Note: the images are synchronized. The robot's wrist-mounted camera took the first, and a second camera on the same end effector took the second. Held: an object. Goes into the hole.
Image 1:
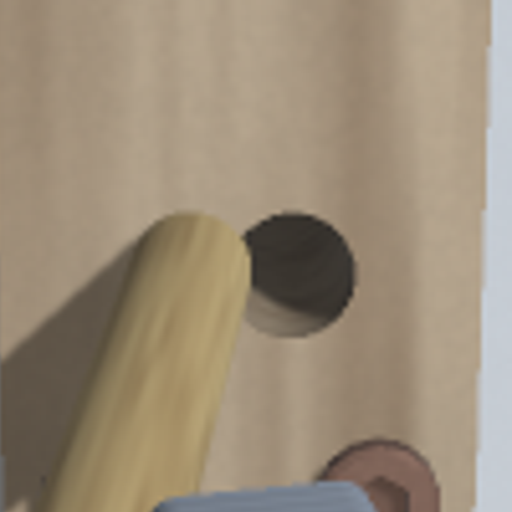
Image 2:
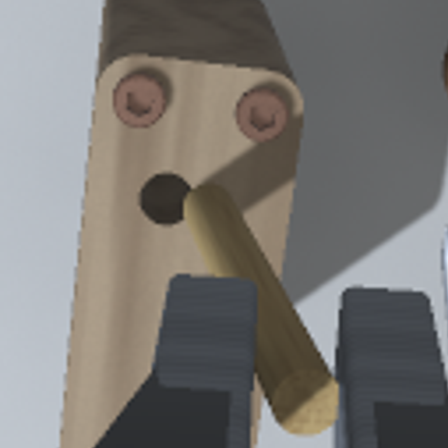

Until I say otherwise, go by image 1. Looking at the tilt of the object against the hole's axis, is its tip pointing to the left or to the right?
right
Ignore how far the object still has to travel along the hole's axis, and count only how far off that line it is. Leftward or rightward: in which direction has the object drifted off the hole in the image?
Leftward
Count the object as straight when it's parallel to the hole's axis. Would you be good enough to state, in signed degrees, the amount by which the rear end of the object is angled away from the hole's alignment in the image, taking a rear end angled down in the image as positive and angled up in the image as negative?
+2°
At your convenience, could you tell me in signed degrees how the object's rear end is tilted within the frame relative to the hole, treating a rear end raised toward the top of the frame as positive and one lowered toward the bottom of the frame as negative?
-2°
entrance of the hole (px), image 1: (291, 276)
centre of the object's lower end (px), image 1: (190, 271)
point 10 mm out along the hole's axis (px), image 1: (298, 323)
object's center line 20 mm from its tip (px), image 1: (156, 381)
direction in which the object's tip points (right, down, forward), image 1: [0.15, -0.39, 0.91]
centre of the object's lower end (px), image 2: (208, 208)
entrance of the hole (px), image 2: (166, 199)
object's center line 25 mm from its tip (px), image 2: (238, 267)
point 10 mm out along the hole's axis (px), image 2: (168, 222)
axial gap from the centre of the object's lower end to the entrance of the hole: 0 mm
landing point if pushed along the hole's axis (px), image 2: (208, 207)
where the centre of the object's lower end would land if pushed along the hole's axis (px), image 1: (190, 269)
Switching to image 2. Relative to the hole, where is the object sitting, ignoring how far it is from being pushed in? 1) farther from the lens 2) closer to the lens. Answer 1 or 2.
1
